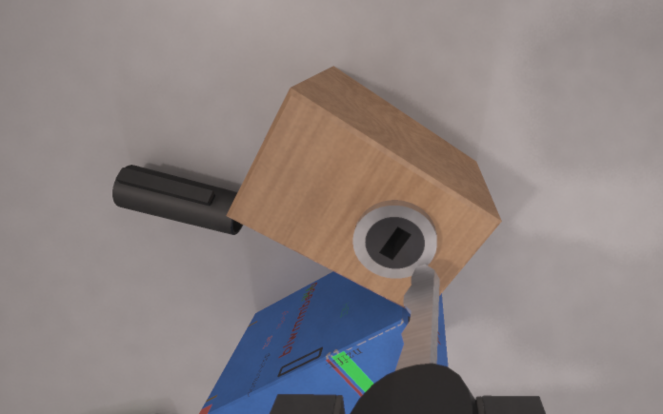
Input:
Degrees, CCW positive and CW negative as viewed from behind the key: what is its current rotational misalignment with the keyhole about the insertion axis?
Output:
-32°
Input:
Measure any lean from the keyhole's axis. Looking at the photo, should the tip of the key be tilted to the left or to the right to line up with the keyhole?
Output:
To the left.
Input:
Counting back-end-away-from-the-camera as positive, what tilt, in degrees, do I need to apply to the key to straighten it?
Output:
-7 degrees
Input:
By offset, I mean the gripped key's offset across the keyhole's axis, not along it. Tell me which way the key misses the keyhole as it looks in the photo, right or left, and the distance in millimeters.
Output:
Right, 6.4 millimeters
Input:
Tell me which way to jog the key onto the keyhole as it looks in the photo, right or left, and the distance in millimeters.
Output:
Left, 6.4 millimeters
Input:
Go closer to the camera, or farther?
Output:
Closer.
